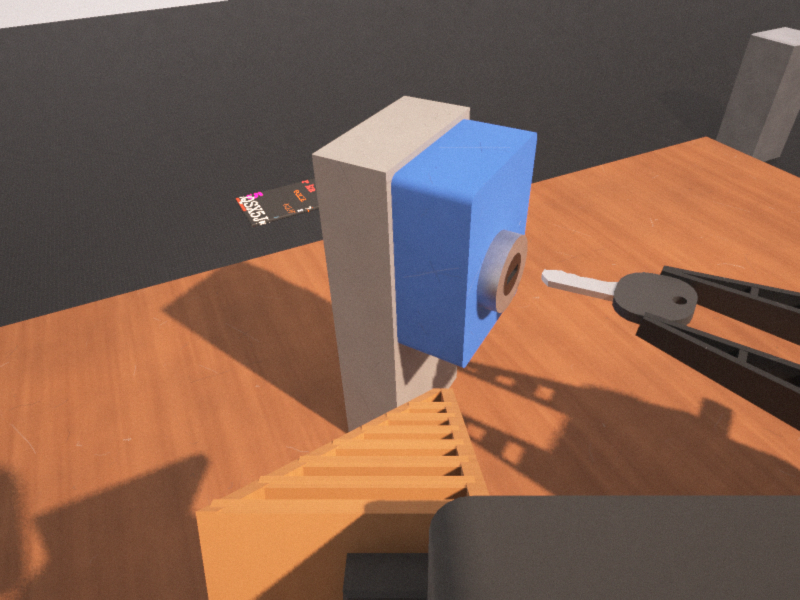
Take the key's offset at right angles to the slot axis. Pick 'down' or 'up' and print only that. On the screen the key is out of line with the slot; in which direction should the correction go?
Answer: down

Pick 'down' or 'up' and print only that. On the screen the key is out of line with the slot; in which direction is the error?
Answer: up

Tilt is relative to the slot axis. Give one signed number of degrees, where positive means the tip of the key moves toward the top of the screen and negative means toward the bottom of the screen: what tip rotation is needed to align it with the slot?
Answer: 4

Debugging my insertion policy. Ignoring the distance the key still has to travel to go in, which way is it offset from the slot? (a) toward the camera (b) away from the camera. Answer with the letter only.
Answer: b

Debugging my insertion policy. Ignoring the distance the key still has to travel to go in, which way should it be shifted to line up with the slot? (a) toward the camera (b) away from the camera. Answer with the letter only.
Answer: a
